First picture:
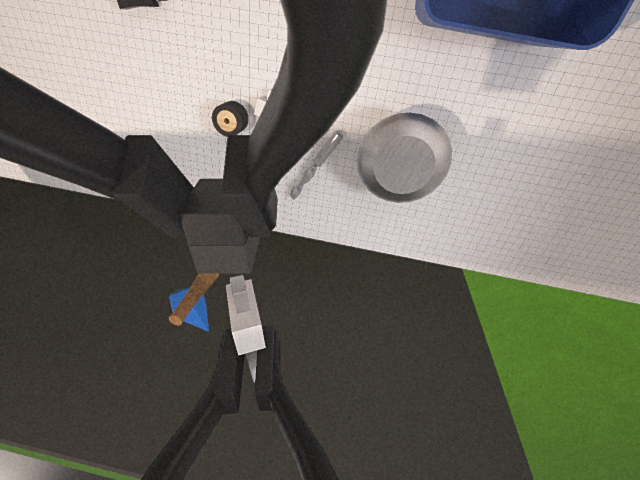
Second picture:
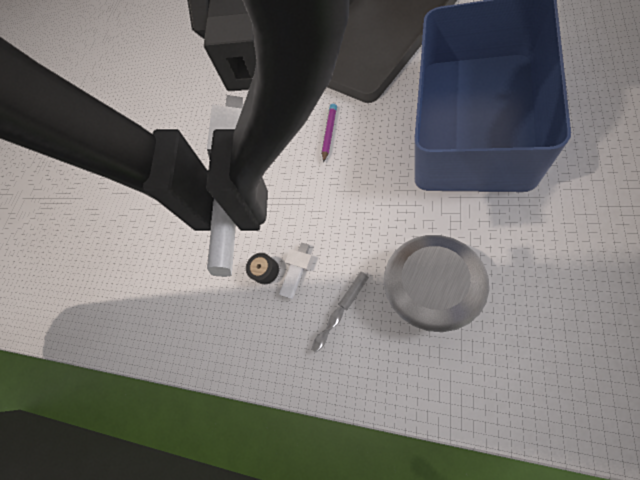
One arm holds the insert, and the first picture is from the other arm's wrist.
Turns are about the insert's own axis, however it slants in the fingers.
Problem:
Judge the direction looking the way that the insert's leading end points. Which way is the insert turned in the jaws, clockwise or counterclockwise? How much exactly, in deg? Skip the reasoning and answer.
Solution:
13° clockwise
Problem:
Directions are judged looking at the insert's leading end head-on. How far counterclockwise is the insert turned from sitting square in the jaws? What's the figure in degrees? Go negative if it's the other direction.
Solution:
13
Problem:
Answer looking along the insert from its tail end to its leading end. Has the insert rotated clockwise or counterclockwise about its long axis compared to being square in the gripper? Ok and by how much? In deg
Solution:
13° clockwise
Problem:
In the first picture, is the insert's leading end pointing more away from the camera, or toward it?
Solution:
toward
